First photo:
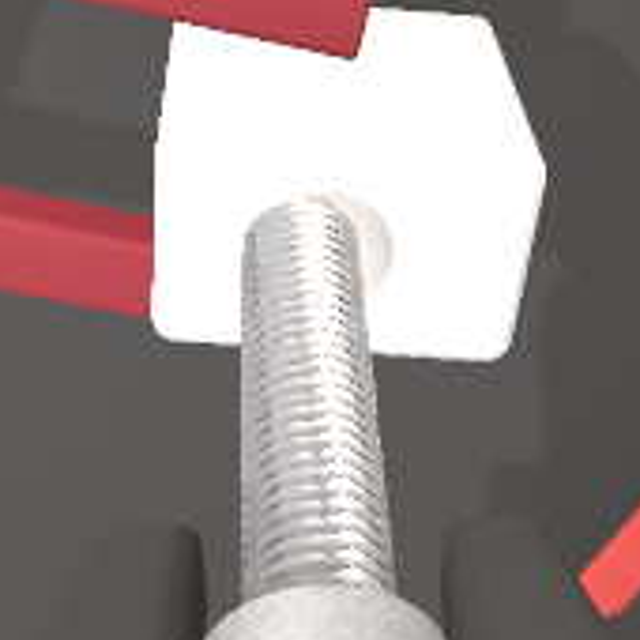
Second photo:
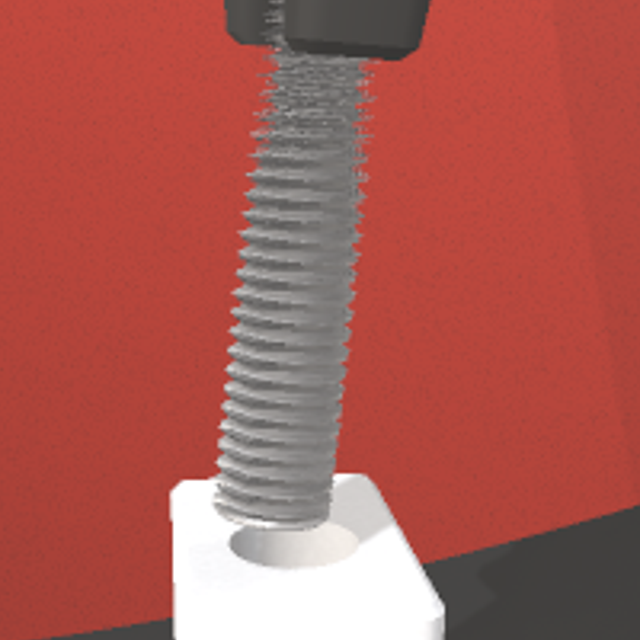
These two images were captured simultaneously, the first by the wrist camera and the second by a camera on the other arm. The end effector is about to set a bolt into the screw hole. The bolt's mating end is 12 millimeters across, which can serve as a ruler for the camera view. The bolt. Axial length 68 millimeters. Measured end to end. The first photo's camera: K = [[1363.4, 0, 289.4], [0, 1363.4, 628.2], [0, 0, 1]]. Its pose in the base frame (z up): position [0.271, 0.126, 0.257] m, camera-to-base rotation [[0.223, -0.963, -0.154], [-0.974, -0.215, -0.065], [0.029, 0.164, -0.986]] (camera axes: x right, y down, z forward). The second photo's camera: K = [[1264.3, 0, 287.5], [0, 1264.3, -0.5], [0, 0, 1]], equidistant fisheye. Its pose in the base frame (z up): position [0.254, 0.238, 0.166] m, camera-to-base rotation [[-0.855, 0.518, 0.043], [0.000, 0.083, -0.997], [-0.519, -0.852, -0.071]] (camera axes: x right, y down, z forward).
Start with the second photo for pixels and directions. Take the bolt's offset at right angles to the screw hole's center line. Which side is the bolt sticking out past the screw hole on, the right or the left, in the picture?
left
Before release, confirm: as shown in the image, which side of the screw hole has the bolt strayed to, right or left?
Left
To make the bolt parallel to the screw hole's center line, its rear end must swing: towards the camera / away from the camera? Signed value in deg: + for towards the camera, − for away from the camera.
1.7
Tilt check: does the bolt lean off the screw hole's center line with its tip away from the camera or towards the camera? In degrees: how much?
1.7 degrees towards
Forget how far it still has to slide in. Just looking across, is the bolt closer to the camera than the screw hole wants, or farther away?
closer
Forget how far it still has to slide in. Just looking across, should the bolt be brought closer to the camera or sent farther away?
farther away
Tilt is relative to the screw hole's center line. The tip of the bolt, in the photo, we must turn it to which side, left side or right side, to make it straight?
right
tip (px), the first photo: [299, 248]
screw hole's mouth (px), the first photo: [329, 253]
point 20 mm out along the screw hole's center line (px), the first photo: [337, 350]
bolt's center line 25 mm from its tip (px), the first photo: [308, 403]
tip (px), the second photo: [270, 512]
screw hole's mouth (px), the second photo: [293, 542]
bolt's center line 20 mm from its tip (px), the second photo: [292, 319]
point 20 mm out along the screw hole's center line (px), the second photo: [294, 359]
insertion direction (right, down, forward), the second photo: [0.00, 1.00, -0.03]
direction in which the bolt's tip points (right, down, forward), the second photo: [-0.10, 0.99, -0.06]
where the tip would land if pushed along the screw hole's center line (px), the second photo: [270, 556]
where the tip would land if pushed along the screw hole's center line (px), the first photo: [298, 226]
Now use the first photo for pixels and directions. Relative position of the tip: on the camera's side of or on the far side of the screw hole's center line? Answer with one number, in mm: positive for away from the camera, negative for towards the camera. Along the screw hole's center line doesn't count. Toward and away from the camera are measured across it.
-3.3
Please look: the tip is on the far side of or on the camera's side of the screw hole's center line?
camera's side
